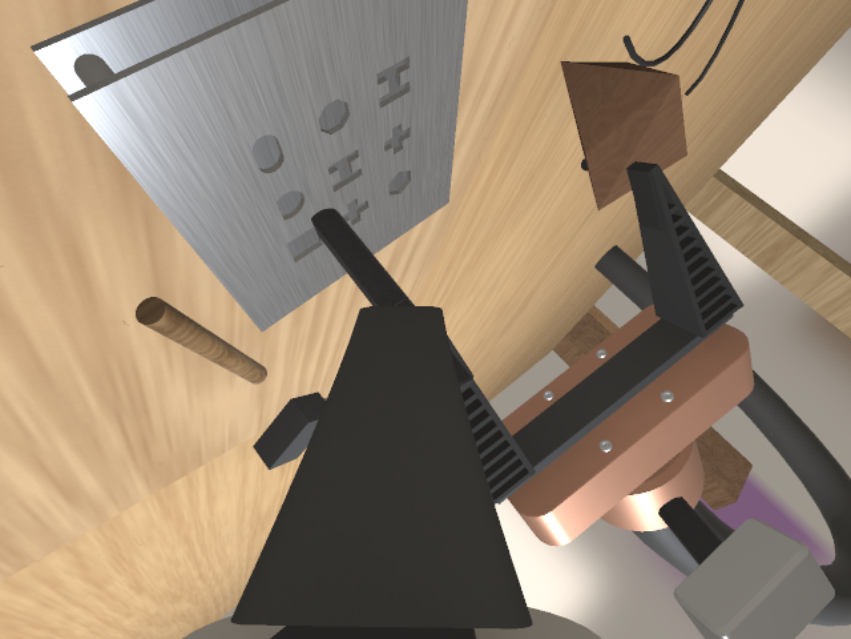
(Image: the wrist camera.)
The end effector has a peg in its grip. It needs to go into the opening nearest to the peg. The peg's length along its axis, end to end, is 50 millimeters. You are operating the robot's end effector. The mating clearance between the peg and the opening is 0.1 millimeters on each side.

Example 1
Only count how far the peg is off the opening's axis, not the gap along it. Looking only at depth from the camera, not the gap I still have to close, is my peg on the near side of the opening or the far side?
It's on the near side.

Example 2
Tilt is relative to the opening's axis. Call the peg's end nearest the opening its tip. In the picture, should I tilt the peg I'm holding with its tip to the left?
Yes

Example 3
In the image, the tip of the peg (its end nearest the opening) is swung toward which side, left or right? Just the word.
right

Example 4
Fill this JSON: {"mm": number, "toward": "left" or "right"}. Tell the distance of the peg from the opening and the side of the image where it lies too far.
{"mm": 3, "toward": "right"}

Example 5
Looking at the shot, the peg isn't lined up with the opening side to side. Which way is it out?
Right
